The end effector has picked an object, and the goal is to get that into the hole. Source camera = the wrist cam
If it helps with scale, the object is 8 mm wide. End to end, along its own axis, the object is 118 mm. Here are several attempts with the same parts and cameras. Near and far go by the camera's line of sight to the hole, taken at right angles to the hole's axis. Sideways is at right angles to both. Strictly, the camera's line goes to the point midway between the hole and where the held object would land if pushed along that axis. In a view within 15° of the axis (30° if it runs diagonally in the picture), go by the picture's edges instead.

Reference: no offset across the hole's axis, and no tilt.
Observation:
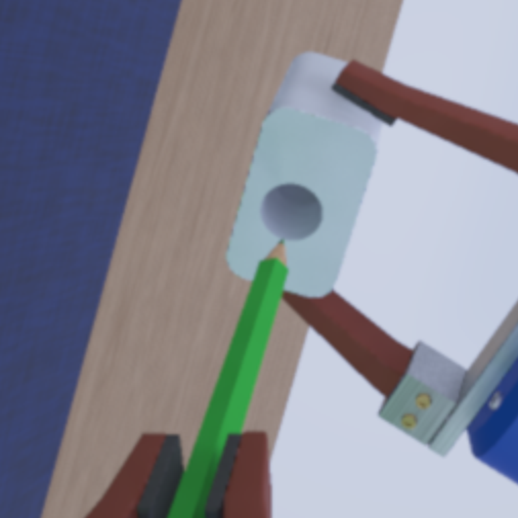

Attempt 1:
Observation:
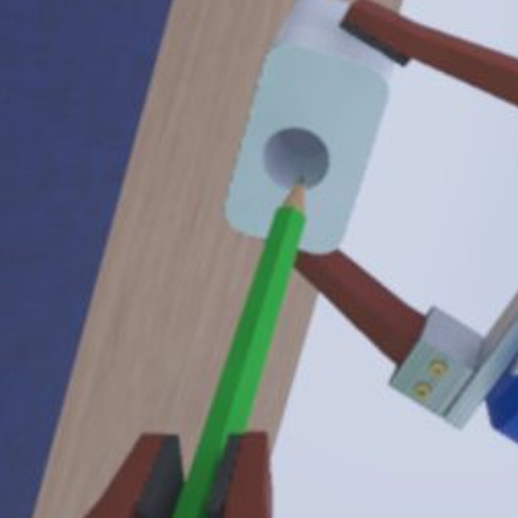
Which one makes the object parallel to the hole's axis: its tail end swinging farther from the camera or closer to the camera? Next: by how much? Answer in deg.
12° closer
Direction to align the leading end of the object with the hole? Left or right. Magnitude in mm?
2.8 mm left
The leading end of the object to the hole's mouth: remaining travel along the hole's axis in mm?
1.6 mm

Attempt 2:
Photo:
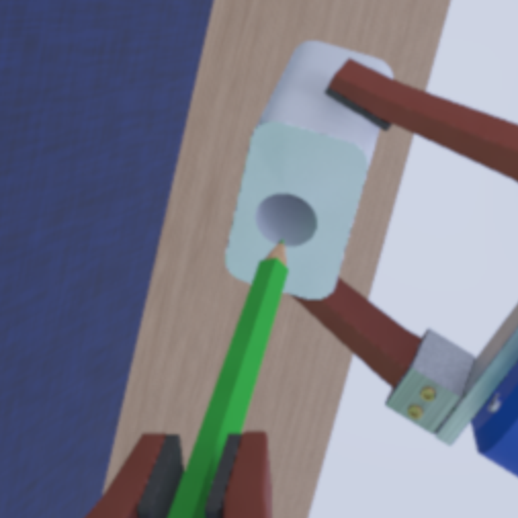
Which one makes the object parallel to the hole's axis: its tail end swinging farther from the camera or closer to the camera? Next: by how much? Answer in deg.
8° farther
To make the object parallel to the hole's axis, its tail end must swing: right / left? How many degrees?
1° left
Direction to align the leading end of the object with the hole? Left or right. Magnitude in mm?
0.9 mm left
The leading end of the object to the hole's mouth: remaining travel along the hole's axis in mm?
13.9 mm

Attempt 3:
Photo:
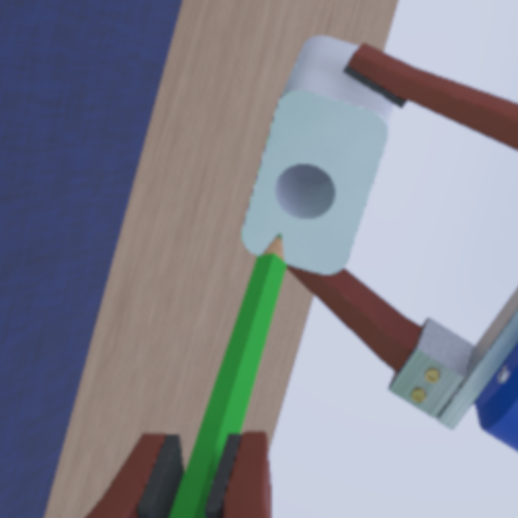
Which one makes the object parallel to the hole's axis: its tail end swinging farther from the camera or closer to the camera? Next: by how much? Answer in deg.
0°
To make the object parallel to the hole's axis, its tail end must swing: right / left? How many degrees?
0°
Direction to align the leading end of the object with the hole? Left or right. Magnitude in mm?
2.9 mm right
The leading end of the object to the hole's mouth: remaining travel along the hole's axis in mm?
25.5 mm

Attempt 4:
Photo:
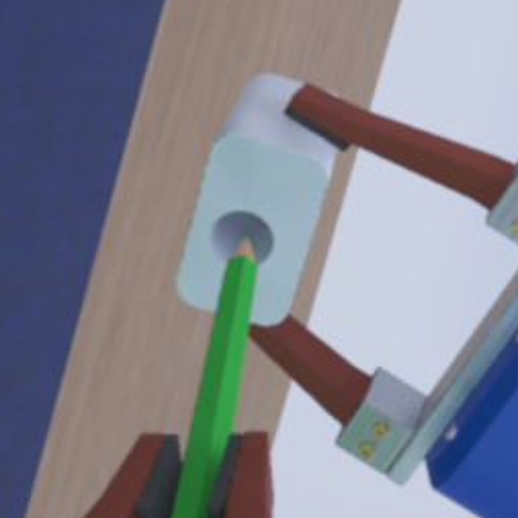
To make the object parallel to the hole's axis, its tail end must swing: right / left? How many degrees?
5° left
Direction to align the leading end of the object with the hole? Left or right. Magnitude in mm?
0.9 mm left
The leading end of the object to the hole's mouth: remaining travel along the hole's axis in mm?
9.4 mm

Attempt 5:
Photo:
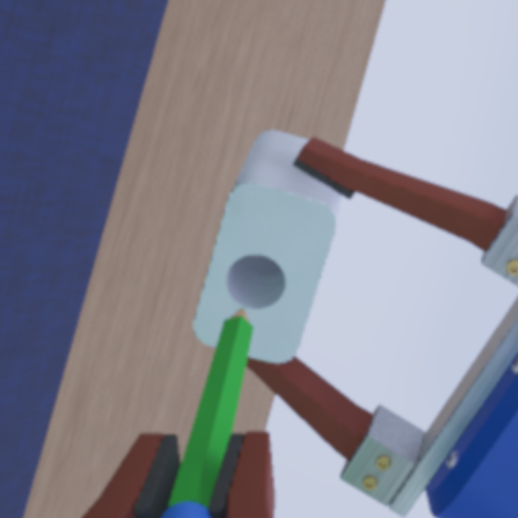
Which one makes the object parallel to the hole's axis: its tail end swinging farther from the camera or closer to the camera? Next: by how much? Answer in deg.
8° farther
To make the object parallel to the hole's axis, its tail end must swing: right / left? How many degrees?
1° left
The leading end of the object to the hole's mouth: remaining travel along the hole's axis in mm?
26.3 mm

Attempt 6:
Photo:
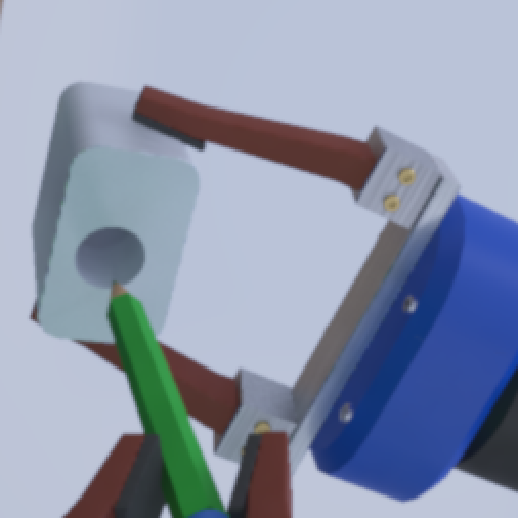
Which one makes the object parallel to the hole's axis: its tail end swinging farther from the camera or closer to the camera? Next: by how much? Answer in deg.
5° farther
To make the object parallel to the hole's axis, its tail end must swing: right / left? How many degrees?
3° left
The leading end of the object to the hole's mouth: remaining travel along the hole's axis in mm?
0.2 mm

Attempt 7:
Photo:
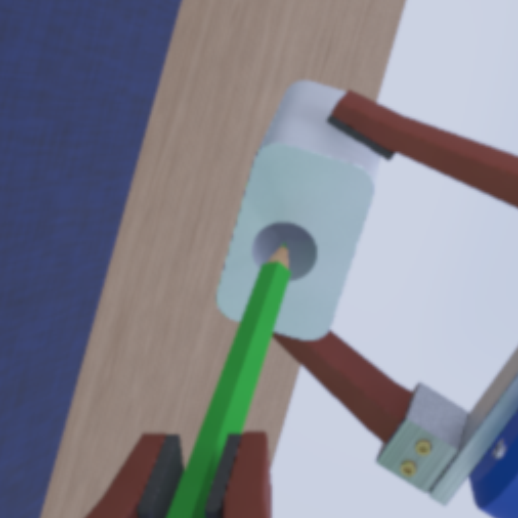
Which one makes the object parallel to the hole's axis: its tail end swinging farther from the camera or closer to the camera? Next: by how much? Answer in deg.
0°
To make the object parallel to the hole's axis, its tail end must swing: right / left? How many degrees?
0°
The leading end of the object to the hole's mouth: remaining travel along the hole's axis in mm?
0.5 mm
